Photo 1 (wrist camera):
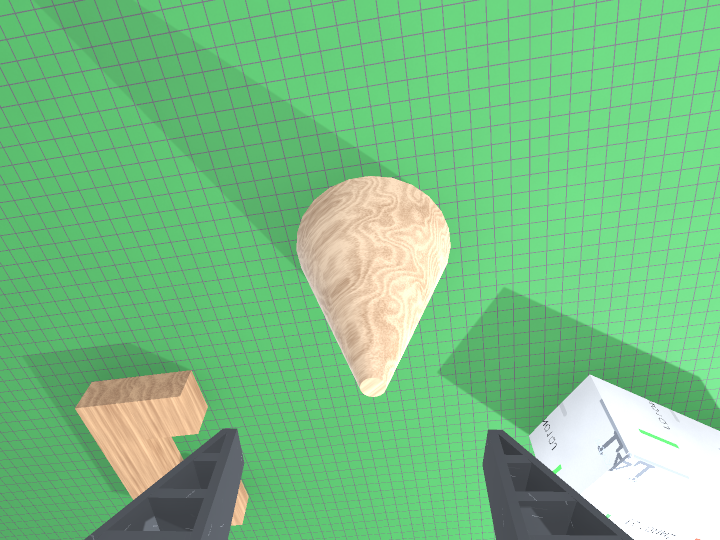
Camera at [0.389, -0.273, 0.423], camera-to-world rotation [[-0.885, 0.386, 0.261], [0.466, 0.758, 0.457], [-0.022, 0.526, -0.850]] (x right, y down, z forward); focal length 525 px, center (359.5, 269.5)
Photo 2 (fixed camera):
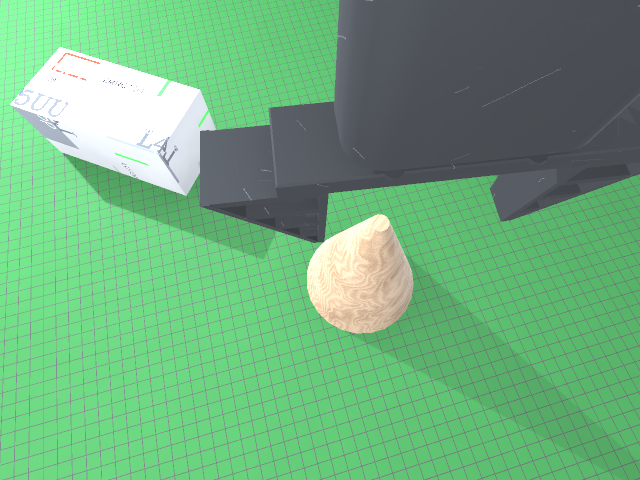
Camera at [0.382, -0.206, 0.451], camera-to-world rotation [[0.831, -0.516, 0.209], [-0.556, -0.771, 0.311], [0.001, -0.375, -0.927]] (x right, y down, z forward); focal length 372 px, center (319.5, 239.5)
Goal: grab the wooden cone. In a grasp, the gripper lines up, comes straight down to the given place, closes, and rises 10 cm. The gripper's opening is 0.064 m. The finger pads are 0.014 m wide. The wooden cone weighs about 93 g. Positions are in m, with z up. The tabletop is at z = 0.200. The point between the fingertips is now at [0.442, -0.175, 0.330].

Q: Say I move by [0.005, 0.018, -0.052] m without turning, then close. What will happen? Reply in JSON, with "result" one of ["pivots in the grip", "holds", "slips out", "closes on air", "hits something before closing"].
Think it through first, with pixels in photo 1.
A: Open fingertips: [287, 365] and [462, 365]
Their height above the table: 0.078 m
Way in: clear.
The fingers overlap it by 0.016 m from their tips.
Width at the pads: 0.019 m
Once gripped, the pads press on it about 20° from head-on.
Weight: about 93 g
Center of mass: [373, 278], 0.004 m horizontally from the middle of where it's gripped
The pads can hold that.
Answer: {"result": "holds"}
